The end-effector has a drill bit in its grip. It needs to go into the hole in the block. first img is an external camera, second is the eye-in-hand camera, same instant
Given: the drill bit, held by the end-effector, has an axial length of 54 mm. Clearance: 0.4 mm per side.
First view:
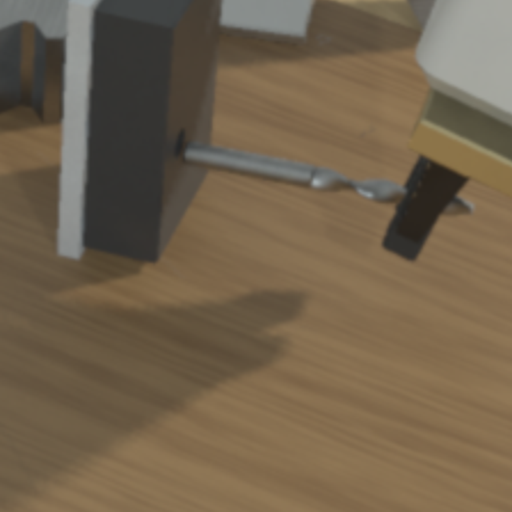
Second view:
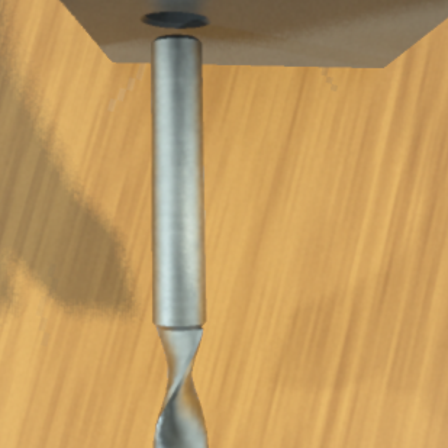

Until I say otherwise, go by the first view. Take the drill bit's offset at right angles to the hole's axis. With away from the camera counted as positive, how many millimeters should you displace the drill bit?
-0.9 mm
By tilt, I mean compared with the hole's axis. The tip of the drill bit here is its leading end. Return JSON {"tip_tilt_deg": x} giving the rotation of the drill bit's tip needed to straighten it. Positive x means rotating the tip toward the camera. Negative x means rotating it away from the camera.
{"tip_tilt_deg": -2}
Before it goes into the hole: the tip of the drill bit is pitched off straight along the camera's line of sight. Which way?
Toward the lens
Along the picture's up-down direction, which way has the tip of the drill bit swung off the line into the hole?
Downward
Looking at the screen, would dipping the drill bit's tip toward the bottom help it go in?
No
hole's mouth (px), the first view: [179, 143]
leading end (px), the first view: [185, 152]
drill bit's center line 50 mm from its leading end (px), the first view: [450, 204]
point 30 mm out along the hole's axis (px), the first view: [336, 179]
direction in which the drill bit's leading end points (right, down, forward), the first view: [-0.98, -0.19, 0.05]
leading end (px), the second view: [176, 38]
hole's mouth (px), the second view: [175, 20]
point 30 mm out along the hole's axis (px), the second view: [163, 387]
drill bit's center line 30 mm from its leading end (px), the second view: [180, 399]
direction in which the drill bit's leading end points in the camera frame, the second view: [-0.01, -0.99, 0.15]
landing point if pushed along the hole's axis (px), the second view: [176, 24]
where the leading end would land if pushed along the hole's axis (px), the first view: [179, 150]
